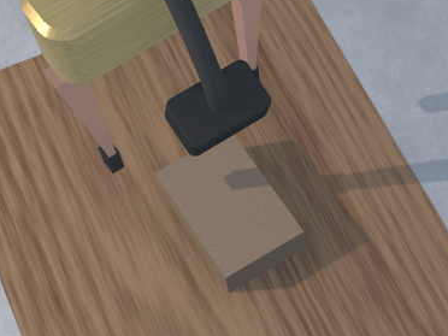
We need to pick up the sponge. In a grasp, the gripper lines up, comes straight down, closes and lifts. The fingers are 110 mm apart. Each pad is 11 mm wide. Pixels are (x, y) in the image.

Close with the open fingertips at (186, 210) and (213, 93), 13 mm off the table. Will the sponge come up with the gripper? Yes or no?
No
